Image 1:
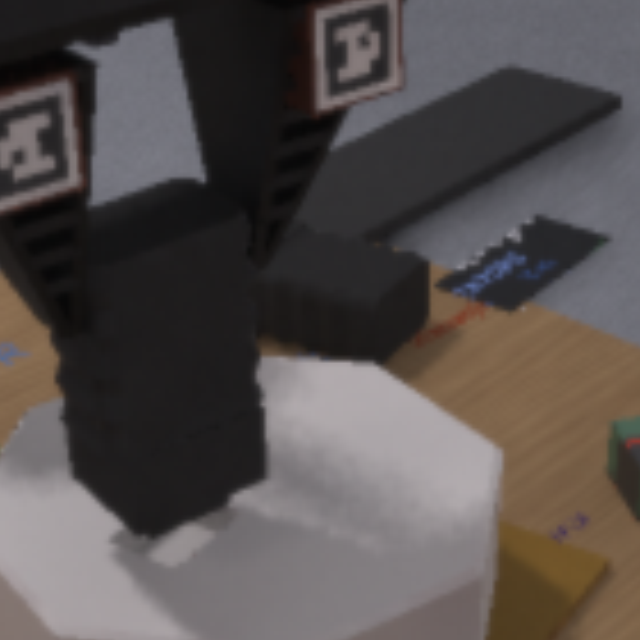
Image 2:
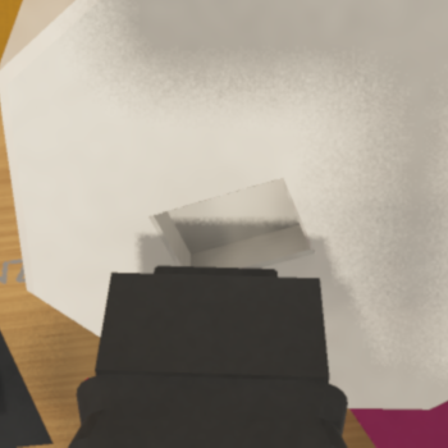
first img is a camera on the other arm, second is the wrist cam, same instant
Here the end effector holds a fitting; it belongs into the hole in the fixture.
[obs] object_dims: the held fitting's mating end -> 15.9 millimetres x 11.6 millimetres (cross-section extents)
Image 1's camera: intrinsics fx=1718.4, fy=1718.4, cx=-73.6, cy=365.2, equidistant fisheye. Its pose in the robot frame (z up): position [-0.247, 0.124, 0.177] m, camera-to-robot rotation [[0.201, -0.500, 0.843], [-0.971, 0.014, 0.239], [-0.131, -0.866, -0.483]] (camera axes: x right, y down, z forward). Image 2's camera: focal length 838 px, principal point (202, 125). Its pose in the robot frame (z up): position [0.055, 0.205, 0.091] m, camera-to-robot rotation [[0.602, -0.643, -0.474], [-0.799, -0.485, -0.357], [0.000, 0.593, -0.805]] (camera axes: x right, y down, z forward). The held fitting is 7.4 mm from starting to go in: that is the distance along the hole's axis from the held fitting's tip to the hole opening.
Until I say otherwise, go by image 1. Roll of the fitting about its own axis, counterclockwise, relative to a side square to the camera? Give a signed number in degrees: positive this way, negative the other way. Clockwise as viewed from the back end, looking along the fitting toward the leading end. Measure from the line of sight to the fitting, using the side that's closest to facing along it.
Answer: 29
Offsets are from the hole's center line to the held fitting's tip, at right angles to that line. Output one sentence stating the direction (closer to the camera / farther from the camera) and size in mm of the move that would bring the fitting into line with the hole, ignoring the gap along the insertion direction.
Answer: Move it 4.7 mm farther from the camera.
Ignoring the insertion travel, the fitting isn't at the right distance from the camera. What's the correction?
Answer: Move it farther from the camera.
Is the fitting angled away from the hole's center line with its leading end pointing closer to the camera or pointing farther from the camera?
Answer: farther
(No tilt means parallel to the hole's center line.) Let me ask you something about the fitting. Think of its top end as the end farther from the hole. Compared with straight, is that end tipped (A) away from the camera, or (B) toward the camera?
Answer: B
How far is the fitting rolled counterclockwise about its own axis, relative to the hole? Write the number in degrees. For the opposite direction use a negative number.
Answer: -21
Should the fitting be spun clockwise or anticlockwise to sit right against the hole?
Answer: anticlockwise
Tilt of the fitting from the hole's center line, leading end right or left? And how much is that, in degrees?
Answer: right, 1°
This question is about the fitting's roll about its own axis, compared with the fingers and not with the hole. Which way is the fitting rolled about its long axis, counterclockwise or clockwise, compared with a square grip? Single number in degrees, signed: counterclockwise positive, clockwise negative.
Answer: 0
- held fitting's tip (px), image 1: (172, 507)
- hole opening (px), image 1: (174, 526)
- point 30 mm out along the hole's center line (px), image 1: (163, 375)
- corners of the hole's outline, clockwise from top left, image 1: (109, 540), (173, 489), (237, 513), (175, 566)
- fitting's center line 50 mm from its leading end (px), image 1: (144, 241)
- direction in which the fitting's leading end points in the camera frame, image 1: [0.16, 0.85, 0.51]
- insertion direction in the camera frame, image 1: [0.13, 0.87, 0.48]
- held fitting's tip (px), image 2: (215, 295)
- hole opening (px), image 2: (233, 235)
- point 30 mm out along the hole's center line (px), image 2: (241, 427)
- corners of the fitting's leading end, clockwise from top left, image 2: (157, 265), (274, 268), (270, 324), (160, 321)
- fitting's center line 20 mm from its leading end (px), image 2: (211, 429)
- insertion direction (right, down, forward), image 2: [0.00, -0.59, 0.81]
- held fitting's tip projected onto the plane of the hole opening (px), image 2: (214, 256)
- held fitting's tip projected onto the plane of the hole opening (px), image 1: (174, 543)
